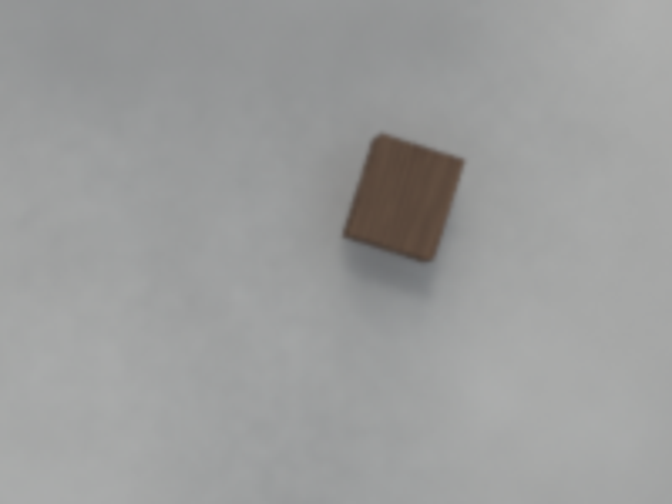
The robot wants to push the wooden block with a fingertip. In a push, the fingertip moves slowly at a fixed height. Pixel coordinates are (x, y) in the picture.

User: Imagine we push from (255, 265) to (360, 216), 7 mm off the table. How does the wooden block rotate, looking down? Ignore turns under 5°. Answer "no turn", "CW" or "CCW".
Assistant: CCW
